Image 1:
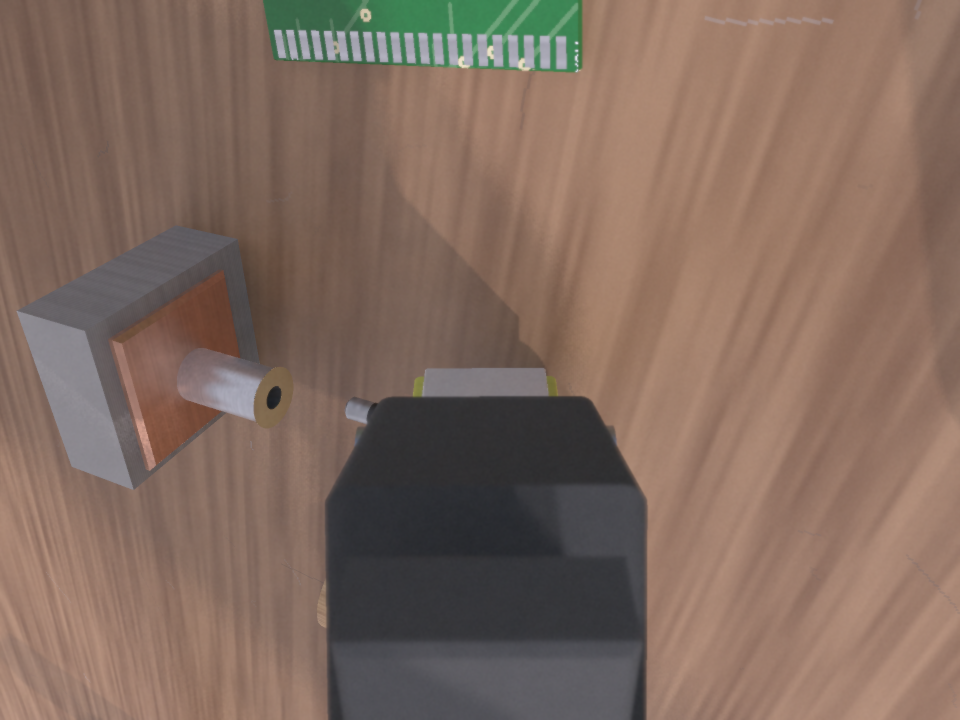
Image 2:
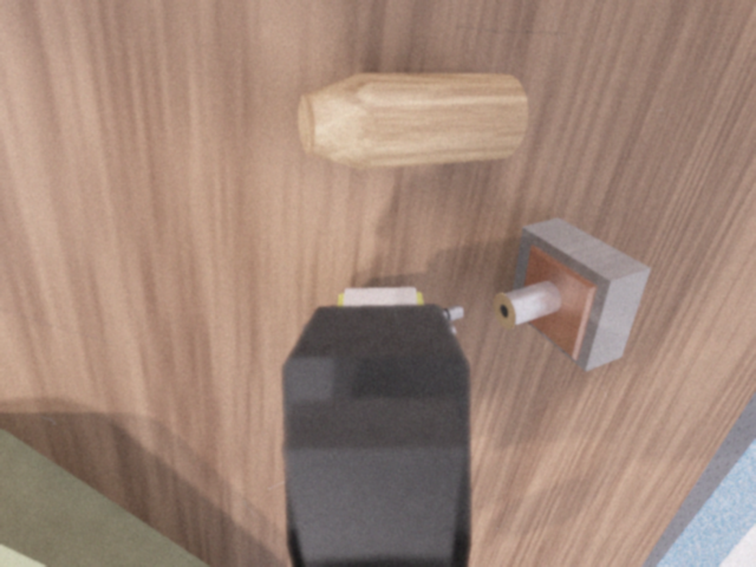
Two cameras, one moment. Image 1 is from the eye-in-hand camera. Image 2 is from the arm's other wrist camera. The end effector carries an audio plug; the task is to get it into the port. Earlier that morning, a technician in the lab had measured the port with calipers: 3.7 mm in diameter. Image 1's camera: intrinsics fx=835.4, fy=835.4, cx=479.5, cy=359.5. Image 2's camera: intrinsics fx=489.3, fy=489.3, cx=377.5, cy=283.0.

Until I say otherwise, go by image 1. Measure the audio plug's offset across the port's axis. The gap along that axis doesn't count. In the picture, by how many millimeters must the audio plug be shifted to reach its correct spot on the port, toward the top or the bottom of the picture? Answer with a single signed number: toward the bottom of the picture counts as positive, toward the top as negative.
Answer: +1.9 mm
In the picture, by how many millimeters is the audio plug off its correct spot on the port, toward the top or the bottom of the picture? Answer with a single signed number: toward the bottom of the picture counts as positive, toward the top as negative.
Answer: -1.9 mm
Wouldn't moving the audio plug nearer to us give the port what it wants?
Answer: Yes
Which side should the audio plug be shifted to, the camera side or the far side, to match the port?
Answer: The camera side, 3.7 mm.
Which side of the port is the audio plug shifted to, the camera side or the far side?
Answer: The far side, 3.7 mm.
